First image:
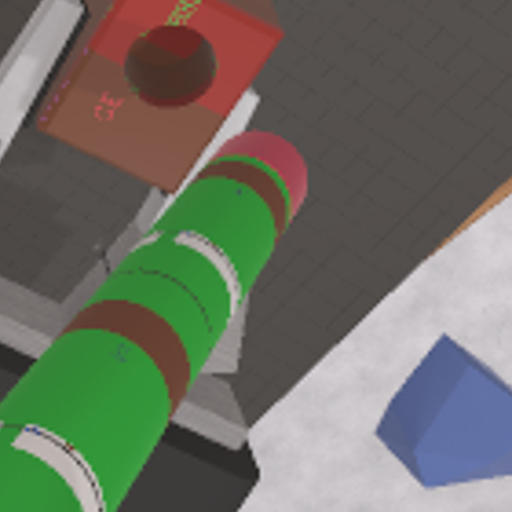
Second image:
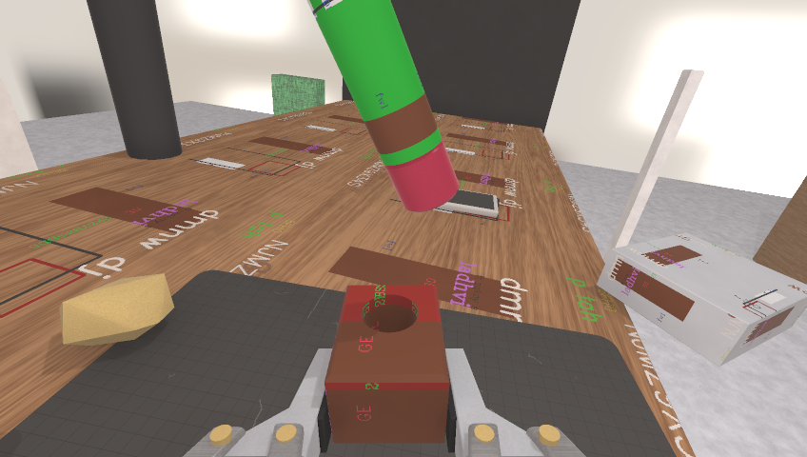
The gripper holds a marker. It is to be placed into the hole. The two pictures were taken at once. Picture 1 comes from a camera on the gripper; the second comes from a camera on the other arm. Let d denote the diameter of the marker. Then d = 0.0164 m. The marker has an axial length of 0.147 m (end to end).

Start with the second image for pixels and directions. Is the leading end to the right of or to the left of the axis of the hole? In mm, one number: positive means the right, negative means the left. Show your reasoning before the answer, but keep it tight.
Leading end at (432,197), hole at (389,312)
Gap along the axis ≈ 37.7 mm
Pushed straight in, it lands at (427,305)
Its miss has a component of 37.8 px to the right
Scale that way ≈ 3.11 px/mm
Offset = 37.8 / 3.11 = 12.2 mm
Answer: +12.2
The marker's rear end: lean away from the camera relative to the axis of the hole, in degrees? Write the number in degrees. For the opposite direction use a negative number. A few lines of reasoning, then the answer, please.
If it were straight, the marker would be seen about 68° from end-on
It's seen about 66° from end-on
Its rear end leans 68 - 66 = 2° nearer to the camera, so its leading end points further from the camera
Answer: -2
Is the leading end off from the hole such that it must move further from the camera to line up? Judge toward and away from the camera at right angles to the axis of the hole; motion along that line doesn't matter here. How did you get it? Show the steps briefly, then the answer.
The second image: leading end at (432,197), hole at (389,312)
The first image: leading end at (260,174), hole at (170,66)
Let g be the gap along the axis, d the offset away from the second image's camera, and s the offset to the right in the second image
s ≈ 12.2 mm
In the second image it looks 30.5 mm out along the axis: 0.76 g + 0.64 d - 0.04 s = 30.5
In the first image it looks 21.0 mm out along the axis: 0.43 g - 0.67 d + 0.6 s = 21.0
Solving: g = 37.6 mm, d = 3.7 mm
Answer: No
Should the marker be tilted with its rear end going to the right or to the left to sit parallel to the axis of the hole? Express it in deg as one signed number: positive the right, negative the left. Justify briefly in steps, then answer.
Leading end at (432,197)
30 mm back along its center line: (387,91)
If it were straight, that would be at (436,80)
The difference has a component of 49.0 px to the left
At about 4.18 px/mm, that's 49.0 / 4.18 = 11.7 mm
Its rear end leans asin(11.7 / 30) = 23° that way, so its leading end points to the right
Answer: +23
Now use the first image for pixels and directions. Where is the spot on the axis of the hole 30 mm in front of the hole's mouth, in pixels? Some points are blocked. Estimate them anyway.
(184,138)
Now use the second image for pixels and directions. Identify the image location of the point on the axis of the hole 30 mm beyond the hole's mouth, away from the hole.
(388,227)
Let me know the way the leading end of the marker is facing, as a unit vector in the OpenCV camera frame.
[0.39, 0.81, 0.44]
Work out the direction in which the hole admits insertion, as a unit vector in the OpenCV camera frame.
[0.00, 0.89, 0.45]
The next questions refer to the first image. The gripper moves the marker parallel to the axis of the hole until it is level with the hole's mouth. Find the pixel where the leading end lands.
(233,80)
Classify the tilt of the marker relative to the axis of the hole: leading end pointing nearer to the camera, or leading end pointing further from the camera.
Further
